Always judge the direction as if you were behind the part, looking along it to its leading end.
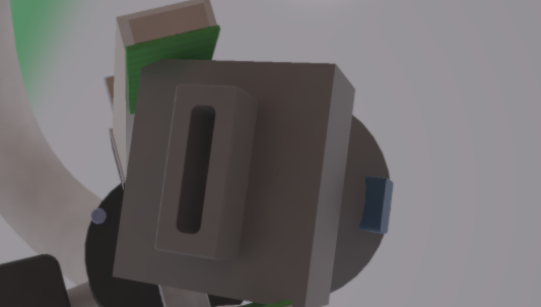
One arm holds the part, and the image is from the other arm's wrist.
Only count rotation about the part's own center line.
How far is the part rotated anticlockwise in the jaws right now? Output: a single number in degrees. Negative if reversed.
+24
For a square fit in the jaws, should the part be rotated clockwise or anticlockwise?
clockwise
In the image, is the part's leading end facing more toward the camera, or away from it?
toward
